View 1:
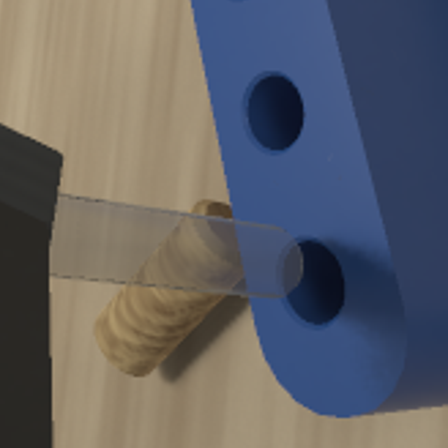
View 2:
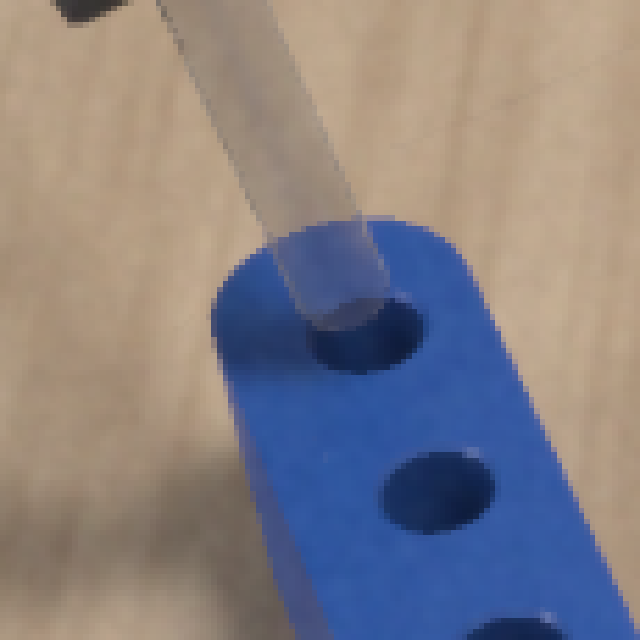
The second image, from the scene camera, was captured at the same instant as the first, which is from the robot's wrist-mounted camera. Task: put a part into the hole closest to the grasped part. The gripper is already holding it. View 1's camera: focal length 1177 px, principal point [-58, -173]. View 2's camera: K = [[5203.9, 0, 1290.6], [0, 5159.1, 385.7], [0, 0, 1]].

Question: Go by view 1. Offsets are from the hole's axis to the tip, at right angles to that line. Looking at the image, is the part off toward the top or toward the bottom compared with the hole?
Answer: It's off toward the top of the image.

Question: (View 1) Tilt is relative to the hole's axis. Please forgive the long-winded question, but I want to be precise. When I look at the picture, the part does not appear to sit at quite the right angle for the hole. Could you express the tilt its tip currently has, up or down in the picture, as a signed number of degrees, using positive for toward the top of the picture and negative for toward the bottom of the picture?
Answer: -5°

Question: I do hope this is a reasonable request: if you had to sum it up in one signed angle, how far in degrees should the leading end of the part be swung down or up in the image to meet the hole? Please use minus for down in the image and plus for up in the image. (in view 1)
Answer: +5°

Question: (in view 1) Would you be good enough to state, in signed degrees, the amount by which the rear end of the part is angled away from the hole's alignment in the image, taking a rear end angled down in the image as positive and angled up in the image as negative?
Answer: -5°

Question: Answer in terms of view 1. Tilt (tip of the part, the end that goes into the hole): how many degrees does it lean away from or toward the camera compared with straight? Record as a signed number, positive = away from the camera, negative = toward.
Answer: 8°

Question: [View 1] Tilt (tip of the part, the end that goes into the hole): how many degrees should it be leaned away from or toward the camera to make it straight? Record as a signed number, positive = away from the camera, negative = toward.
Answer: -8°

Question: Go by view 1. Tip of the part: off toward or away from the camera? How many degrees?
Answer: Away, 8°

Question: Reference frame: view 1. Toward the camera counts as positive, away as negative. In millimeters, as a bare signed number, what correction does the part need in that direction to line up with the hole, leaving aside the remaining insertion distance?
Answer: -1

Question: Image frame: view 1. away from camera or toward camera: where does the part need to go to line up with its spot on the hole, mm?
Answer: away from camera, 1 mm

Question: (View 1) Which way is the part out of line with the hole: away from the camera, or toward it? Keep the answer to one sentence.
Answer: It is out of line toward the camera.
